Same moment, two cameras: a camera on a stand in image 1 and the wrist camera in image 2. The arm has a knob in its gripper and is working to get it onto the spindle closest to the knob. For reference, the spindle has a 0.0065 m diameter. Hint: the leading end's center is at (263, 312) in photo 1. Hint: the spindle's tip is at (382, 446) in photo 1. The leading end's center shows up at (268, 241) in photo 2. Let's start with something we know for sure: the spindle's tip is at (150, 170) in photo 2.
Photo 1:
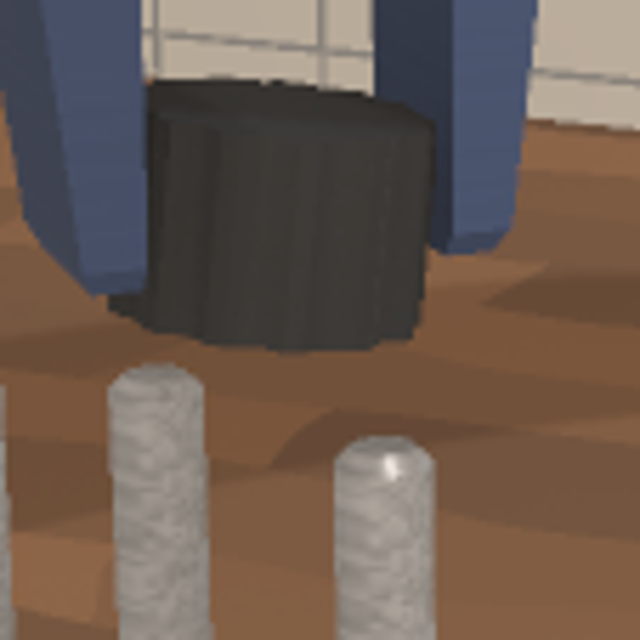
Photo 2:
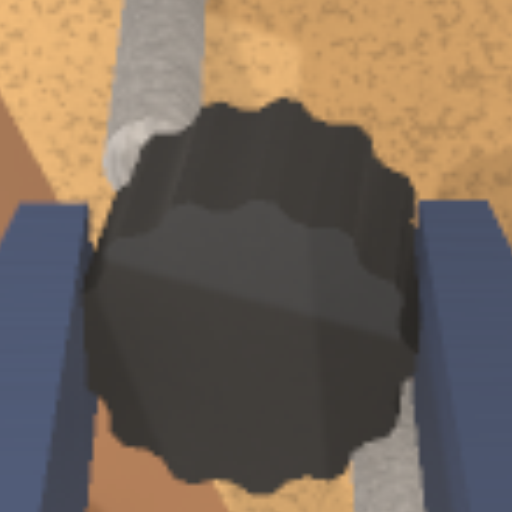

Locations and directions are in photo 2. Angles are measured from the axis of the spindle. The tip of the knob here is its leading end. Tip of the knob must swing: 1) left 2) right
1
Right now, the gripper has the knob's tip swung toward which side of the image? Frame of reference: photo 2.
Right
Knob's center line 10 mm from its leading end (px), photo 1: (277, 161)
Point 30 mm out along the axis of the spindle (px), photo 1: (373, 1)
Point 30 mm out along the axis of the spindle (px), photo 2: (130, 412)
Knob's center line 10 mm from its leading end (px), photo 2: (249, 321)
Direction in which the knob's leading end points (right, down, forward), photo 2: [0.11, -0.48, 0.87]
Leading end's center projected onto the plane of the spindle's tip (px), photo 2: (266, 169)
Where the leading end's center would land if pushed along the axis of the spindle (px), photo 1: (267, 461)
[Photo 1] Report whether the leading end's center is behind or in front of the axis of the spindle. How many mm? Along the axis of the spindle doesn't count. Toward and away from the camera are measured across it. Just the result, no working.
In front, 2.4 mm
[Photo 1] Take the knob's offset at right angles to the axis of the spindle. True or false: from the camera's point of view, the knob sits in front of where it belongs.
True
